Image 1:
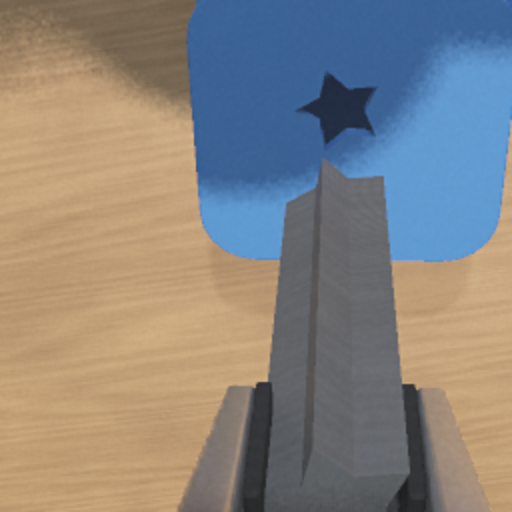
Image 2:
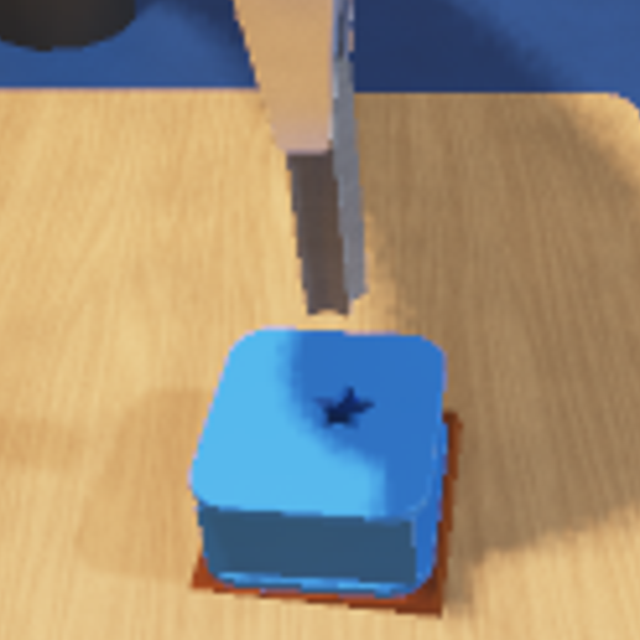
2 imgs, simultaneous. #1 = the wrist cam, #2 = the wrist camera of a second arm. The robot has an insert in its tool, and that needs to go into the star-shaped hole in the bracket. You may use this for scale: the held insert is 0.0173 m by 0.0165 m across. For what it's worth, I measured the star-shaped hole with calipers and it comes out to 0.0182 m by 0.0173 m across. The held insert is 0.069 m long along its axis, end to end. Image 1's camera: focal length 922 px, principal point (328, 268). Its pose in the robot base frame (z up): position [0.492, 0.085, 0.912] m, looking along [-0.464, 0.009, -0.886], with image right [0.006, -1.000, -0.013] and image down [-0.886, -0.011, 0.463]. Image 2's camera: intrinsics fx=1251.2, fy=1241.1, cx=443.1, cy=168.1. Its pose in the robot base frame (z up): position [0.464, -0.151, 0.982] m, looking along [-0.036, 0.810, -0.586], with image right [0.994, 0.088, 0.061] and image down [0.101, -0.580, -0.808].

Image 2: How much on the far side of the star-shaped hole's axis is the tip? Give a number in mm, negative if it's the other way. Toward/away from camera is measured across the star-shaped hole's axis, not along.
0.0

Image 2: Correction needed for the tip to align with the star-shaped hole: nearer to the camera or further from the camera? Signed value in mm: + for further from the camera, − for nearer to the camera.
0.0
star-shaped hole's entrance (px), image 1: (339, 111)
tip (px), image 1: (339, 203)
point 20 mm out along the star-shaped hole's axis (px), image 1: (339, 152)
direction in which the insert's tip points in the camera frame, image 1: [0.01, -0.54, 0.84]
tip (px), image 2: (333, 298)
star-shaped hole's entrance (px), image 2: (343, 408)
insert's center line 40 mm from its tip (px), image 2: (320, 171)
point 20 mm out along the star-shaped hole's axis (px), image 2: (338, 355)
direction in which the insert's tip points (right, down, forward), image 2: [0.02, 0.81, 0.58]
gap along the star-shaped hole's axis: 40.4 mm
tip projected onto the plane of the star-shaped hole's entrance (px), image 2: (342, 408)
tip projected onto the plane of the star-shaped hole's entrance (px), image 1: (339, 112)

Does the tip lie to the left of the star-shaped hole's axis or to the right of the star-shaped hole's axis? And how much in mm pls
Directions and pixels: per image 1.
0.0 mm
